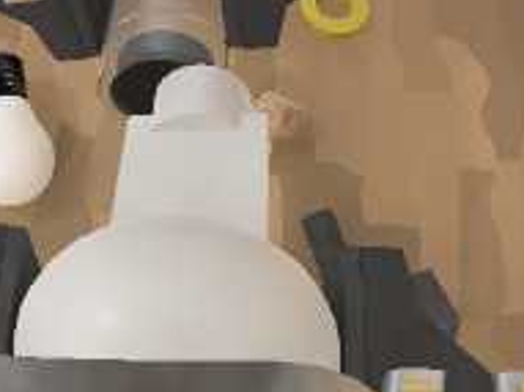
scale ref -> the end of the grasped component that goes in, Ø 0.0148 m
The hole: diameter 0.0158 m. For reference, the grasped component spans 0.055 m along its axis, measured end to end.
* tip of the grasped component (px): (203, 96)
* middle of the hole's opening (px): (162, 95)
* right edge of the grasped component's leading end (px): (248, 101)
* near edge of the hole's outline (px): (163, 62)
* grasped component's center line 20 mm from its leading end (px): (192, 204)
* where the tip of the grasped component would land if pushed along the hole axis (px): (204, 87)

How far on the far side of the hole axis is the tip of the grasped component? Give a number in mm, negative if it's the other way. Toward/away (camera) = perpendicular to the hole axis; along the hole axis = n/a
-3

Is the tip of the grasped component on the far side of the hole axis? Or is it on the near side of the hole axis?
near side

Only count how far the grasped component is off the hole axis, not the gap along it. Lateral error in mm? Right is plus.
6 mm

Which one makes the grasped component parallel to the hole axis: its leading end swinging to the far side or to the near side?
near side

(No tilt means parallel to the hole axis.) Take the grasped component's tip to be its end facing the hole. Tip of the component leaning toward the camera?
No

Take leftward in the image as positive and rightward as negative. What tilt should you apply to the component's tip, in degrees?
2°

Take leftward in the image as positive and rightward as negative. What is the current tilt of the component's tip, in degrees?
-2°
